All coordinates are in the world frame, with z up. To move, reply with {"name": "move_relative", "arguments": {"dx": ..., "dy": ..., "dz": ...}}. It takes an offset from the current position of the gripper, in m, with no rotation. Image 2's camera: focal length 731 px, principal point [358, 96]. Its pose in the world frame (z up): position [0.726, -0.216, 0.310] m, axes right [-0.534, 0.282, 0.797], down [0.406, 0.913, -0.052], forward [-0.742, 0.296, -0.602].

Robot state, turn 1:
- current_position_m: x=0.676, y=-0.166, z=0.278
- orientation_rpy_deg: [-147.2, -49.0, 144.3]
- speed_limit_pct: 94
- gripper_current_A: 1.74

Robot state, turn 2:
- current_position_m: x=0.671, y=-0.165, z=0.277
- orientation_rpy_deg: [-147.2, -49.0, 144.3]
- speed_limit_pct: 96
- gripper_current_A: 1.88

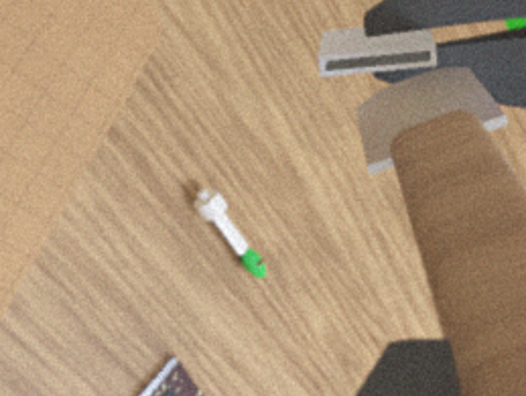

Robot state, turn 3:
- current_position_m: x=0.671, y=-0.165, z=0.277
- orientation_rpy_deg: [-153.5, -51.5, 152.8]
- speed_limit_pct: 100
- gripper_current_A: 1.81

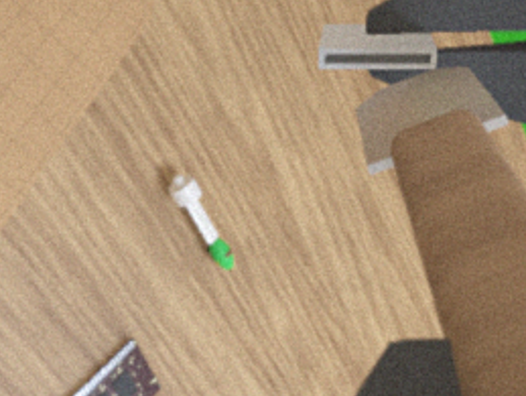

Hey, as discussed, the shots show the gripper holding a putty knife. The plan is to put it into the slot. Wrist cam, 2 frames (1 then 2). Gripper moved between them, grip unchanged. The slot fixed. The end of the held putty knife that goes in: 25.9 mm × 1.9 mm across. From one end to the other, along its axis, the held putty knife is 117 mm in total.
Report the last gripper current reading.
1.81 A
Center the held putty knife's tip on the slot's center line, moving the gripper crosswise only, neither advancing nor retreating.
{"name": "move_relative", "arguments": {"dx": 0.003, "dy": -0.002, "dz": -0.005}}
